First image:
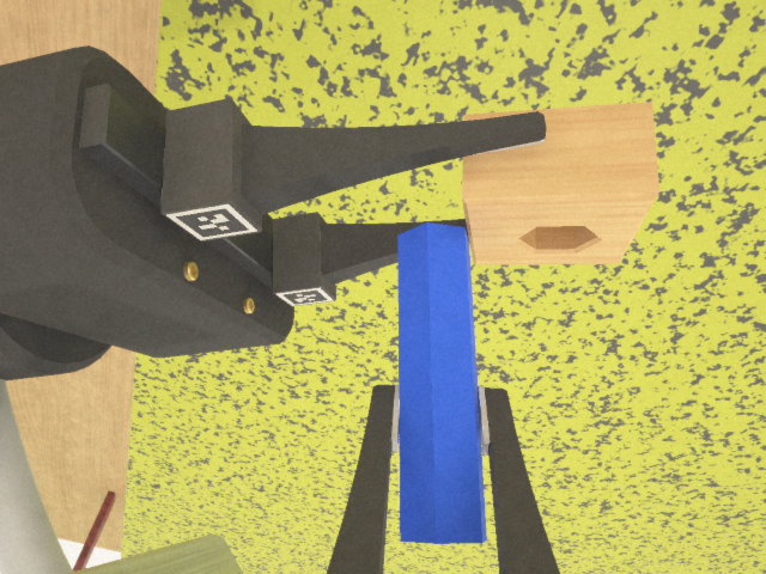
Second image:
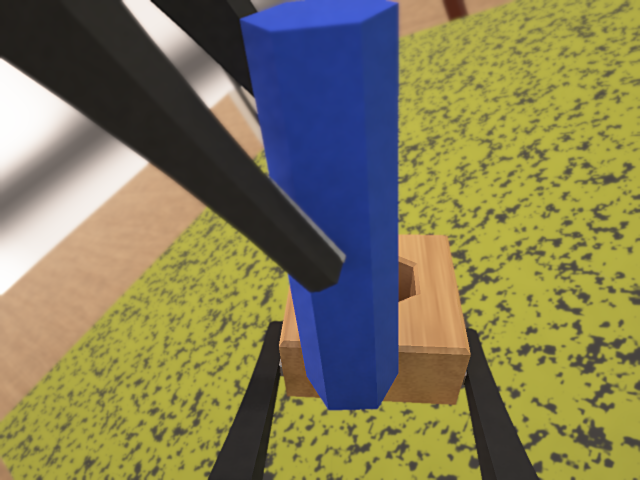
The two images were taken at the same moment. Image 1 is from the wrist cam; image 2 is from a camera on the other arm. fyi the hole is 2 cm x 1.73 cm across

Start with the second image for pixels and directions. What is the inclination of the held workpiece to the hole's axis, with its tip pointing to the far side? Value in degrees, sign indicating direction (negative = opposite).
-4

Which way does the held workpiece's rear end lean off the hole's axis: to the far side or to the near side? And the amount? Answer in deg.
Far side, 4 degrees

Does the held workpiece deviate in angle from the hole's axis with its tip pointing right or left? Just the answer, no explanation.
Right

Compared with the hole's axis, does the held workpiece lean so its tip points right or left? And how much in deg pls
Right, 4 degrees

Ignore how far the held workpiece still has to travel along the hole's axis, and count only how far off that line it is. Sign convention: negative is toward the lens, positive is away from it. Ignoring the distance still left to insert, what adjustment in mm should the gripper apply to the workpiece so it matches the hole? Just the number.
31.5

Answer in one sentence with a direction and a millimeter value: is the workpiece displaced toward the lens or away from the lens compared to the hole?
It is displaced 31.5 mm toward the lens.

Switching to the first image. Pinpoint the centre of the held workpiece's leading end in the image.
[434, 239]

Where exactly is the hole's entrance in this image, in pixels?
[557, 240]

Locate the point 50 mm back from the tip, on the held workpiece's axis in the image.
[440, 437]

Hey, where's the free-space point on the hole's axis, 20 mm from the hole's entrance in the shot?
[559, 315]

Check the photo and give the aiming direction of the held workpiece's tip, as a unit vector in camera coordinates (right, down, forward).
[0.00, -0.93, 0.36]

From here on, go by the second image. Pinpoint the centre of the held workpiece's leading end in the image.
[352, 374]

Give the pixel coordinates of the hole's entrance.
[382, 277]

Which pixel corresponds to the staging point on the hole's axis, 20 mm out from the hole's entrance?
[386, 218]

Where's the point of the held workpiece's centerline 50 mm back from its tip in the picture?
[332, 166]

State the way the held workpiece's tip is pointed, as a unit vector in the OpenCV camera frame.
[0.10, 0.80, 0.59]

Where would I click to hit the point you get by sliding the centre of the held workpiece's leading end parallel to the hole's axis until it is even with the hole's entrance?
[352, 379]

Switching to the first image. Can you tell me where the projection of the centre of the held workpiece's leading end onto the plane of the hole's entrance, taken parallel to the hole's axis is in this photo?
[434, 232]
